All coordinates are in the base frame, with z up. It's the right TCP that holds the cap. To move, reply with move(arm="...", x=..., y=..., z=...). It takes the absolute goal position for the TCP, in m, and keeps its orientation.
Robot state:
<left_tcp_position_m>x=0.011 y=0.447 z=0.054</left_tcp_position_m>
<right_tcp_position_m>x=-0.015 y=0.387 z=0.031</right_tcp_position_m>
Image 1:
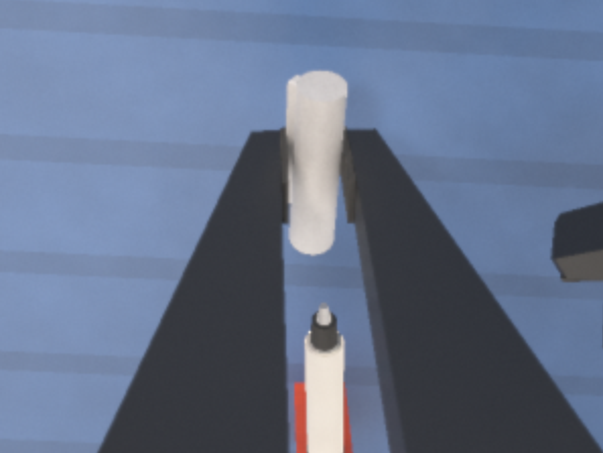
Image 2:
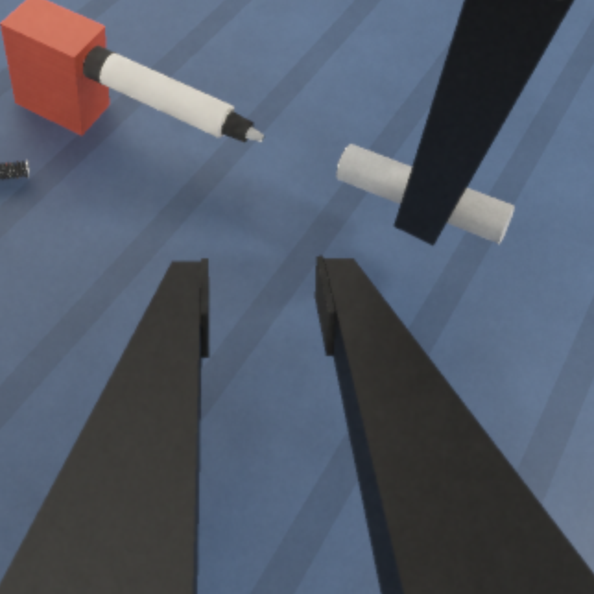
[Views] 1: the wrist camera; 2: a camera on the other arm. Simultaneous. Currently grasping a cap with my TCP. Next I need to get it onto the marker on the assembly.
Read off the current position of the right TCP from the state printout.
x=-0.015 y=0.387 z=0.031
